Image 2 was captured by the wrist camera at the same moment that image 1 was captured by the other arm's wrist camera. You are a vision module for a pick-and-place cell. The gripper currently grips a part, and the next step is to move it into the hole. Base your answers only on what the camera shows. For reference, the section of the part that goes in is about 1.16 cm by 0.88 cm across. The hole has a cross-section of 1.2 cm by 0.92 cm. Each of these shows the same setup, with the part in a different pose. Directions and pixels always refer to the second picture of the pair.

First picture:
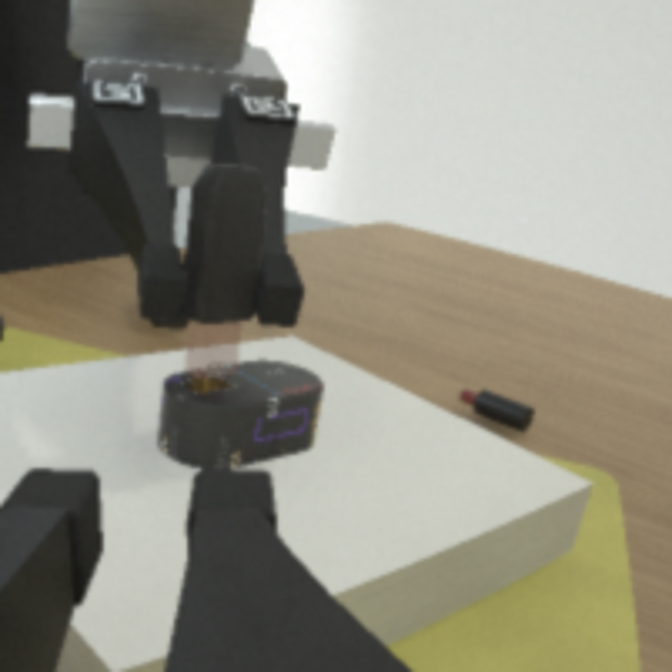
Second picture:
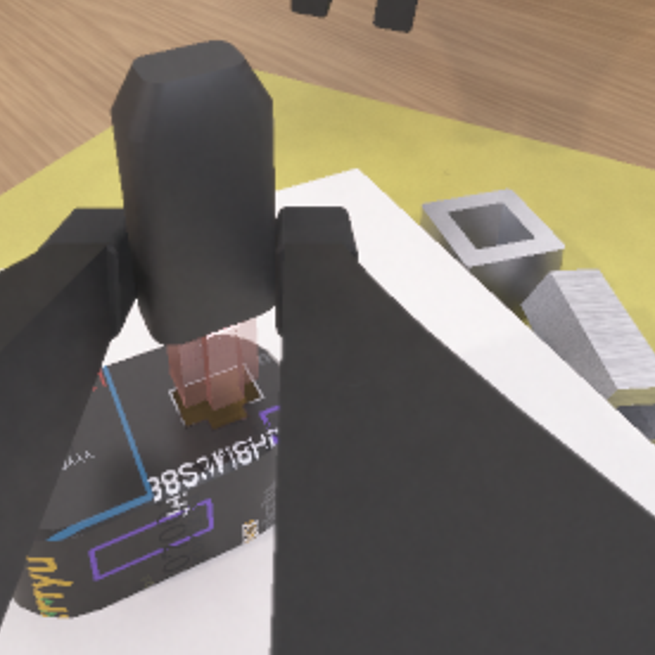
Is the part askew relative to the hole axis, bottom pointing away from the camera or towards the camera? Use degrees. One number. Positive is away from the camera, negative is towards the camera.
+2
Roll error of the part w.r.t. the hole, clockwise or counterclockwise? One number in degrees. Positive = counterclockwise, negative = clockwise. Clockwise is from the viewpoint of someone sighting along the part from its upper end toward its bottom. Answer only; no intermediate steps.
+1

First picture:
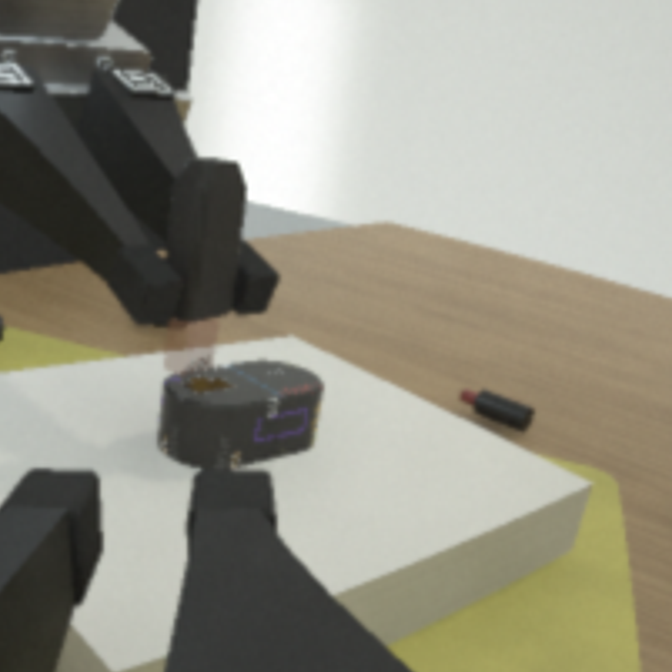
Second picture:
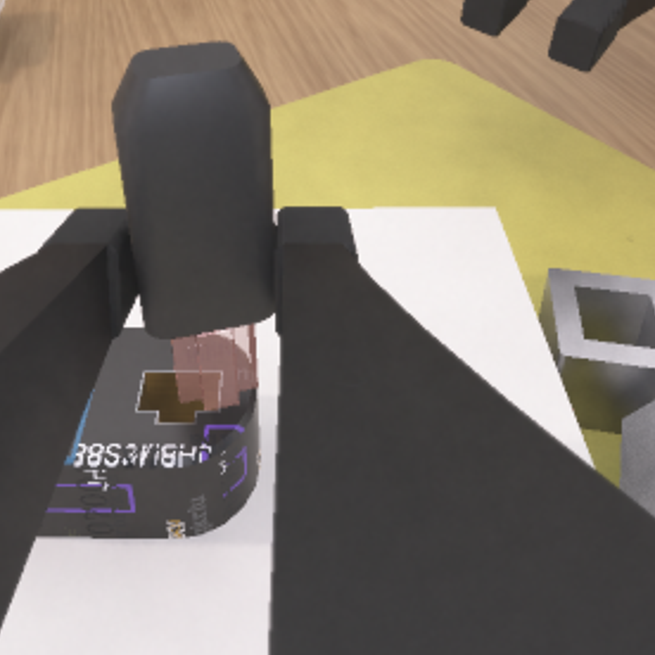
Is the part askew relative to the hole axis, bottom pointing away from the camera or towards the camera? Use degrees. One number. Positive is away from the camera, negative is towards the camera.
-1
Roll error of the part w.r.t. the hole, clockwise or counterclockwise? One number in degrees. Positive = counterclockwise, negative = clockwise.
+14

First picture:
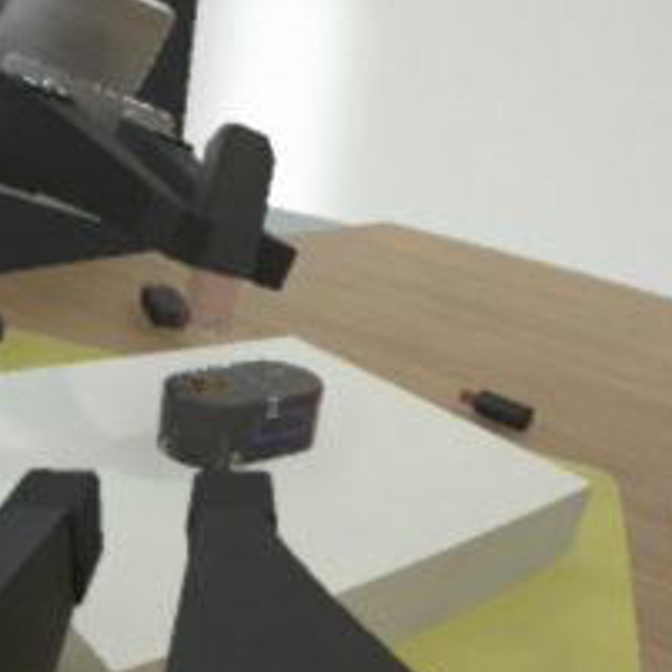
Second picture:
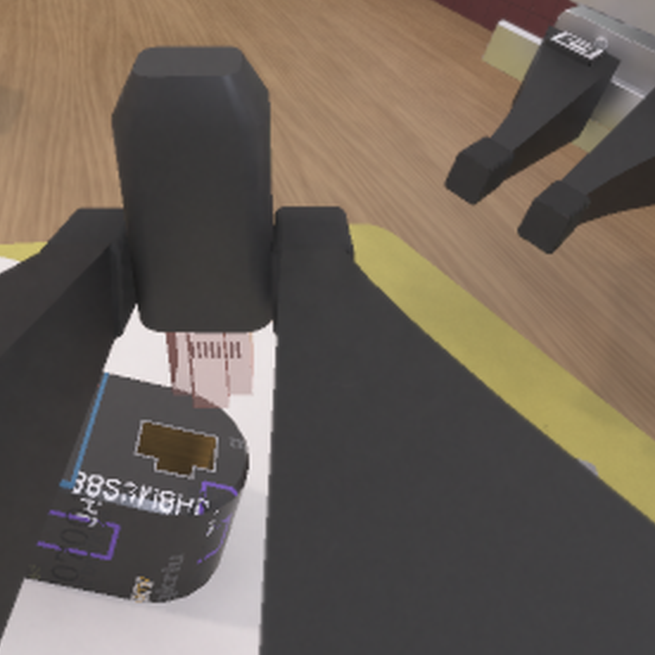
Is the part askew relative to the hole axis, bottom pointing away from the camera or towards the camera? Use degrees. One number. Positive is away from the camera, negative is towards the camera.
+15
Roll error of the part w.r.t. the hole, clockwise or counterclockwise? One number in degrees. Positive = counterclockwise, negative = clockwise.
0
